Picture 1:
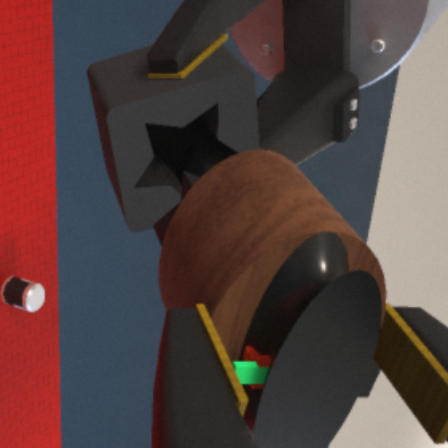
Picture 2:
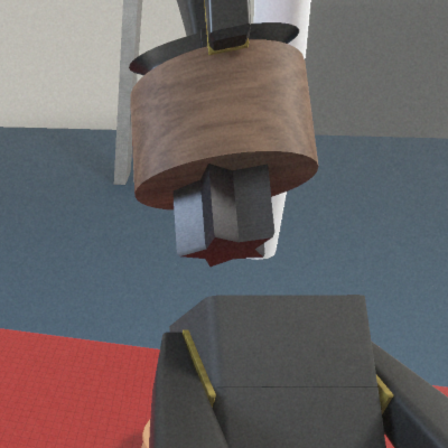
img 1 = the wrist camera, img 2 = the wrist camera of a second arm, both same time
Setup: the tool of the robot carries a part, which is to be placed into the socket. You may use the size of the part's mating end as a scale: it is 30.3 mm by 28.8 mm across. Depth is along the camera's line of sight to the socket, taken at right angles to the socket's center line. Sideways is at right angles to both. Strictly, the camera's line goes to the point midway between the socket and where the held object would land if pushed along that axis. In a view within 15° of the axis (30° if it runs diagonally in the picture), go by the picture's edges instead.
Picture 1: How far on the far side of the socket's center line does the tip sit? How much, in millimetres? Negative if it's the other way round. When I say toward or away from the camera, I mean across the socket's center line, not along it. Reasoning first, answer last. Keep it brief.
Picture 1: tip at (206, 208), socket at (186, 157)
Picture 2: tip at (227, 251), socket at (255, 313)
Let g be the gap along the axis, d the offset away from picture 1's camera, and s the offset to the right in picture 1
s ≈ -2.6 mm
In picture 1 it looks 15.9 mm out along the axis: 0.49 g + 0.87 d + 0.01 s = 15.9
In picture 2 it looks 21.0 mm out along the axis: 0.98 g + 0.15 d + 0.15 s = 21.0
Solving: g = 20.8 mm, d = 6.6 mm
Answer: +6.6

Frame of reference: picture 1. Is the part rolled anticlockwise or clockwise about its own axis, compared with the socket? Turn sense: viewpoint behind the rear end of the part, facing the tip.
Clockwise
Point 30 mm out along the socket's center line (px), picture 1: (214, 202)
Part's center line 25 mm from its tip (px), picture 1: (233, 254)
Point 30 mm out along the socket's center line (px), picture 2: (246, 225)
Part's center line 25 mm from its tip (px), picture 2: (221, 182)
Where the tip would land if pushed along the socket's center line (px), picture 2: (232, 313)
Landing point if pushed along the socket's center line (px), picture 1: (188, 177)
